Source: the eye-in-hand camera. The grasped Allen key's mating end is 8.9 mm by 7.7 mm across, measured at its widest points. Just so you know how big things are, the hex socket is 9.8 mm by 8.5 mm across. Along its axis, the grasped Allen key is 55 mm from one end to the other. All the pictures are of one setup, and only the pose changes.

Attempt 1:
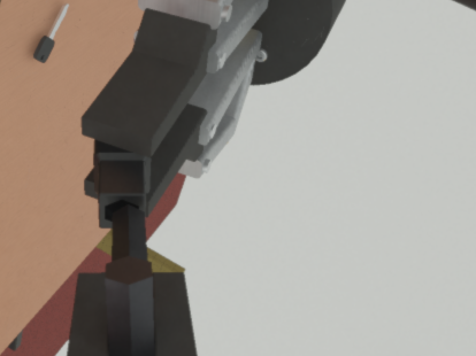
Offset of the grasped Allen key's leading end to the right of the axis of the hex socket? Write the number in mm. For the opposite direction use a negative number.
1.7
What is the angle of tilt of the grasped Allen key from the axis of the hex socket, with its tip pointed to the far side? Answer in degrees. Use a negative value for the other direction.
21
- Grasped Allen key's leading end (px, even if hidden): (128, 219)

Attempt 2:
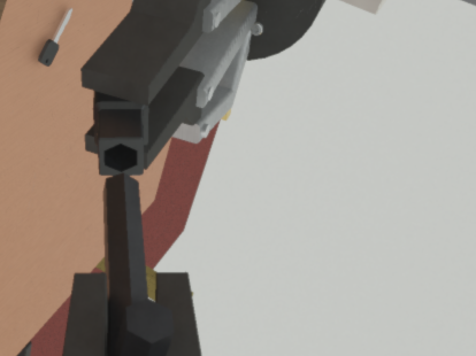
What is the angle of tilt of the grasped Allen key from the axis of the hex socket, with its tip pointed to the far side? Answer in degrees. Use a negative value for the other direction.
1
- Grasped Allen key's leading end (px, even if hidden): (120, 185)

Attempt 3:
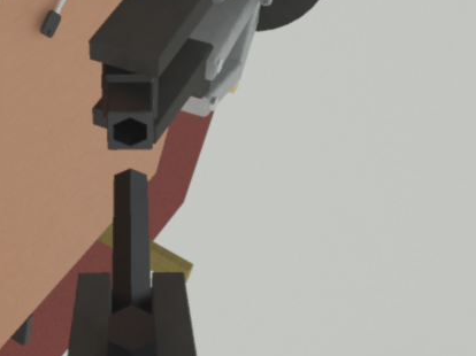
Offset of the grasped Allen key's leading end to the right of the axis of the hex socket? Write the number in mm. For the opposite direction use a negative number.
0.0
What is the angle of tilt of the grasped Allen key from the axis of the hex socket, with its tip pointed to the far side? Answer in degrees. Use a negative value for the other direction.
0
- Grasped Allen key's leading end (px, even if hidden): (130, 179)

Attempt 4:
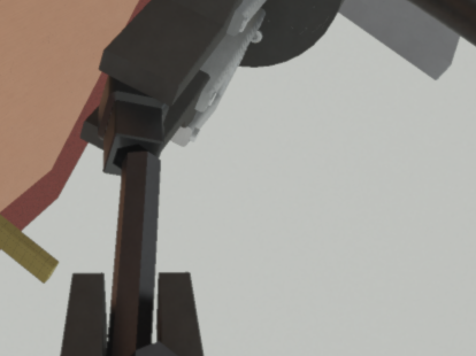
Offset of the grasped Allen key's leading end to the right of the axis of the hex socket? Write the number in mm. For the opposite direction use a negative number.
2.0
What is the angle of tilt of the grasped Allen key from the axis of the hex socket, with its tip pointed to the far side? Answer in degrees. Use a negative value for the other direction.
-13
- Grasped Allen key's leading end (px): (141, 159)

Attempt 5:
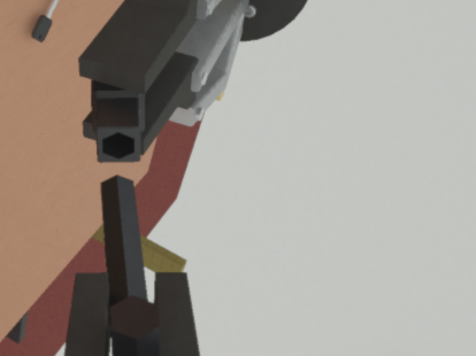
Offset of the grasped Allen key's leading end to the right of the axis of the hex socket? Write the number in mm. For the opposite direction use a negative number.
-0.5
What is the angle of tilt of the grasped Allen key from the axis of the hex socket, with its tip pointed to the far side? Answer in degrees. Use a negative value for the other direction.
4
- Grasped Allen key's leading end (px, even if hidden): (117, 187)

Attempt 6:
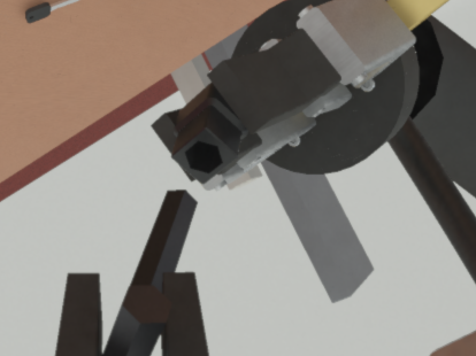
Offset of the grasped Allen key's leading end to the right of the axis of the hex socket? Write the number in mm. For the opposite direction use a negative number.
-2.8
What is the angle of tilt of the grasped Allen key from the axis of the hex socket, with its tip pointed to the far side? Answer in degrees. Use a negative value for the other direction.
-1
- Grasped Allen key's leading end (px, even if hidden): (180, 201)

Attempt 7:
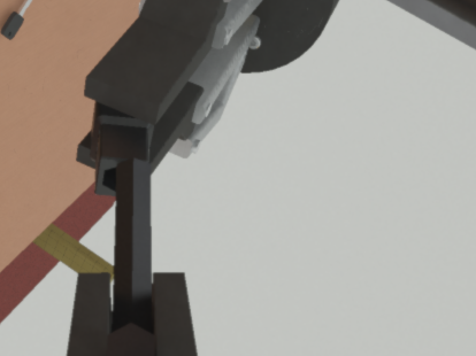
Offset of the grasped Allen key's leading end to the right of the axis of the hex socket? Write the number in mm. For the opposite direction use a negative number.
2.9
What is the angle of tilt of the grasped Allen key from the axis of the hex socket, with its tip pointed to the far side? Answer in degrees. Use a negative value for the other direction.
-7
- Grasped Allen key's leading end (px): (133, 168)

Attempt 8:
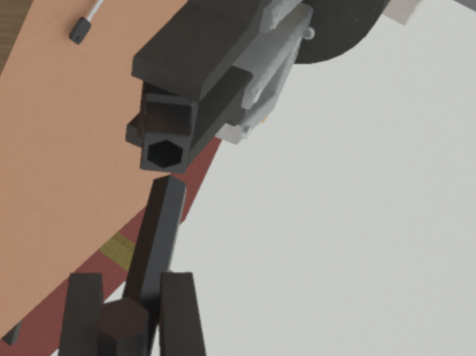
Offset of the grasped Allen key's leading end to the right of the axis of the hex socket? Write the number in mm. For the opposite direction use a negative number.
1.6
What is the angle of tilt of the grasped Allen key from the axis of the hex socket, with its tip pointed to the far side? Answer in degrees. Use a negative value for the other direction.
2
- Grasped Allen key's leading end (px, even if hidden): (169, 186)
